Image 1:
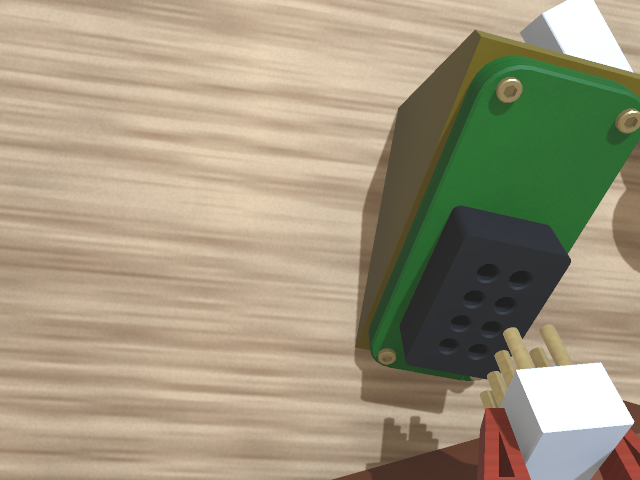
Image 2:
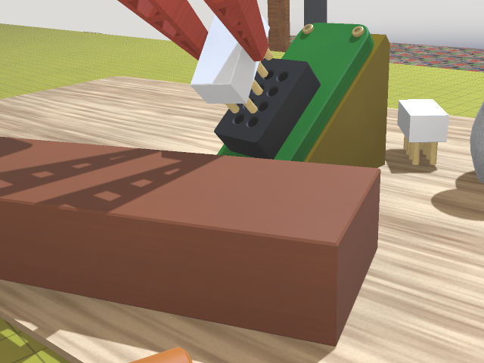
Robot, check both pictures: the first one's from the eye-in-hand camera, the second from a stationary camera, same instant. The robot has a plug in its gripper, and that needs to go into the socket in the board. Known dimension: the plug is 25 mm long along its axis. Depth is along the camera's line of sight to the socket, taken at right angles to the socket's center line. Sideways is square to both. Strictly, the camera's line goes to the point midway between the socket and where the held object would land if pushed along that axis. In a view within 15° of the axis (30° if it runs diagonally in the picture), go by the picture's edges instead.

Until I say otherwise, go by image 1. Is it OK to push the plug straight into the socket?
Not yet. Swing the plug's back end 2 deg to the left and 10 deg nearer to the camera, pivoting on its leading end. Twist it 14 deg clockwise, as seen from its back end. Move the plug 2.9 mm to the left and 5.2 mm nearer to the camera. Then push it straight in.
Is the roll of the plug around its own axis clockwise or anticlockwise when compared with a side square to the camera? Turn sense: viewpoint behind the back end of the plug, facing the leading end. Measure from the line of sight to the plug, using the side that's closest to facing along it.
Clockwise
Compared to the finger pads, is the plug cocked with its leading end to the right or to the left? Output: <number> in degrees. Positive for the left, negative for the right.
6
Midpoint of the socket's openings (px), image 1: (482, 314)
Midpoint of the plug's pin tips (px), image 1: (514, 363)
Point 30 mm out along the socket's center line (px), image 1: (519, 417)
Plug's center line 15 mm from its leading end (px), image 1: (540, 424)
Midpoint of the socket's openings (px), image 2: (260, 97)
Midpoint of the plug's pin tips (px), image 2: (252, 83)
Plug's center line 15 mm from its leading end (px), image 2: (235, 60)
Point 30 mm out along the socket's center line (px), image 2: (223, 46)
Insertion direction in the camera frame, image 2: [0.49, 0.55, 0.68]
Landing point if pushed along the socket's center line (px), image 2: (267, 103)
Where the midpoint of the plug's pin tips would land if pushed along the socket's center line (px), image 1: (500, 325)
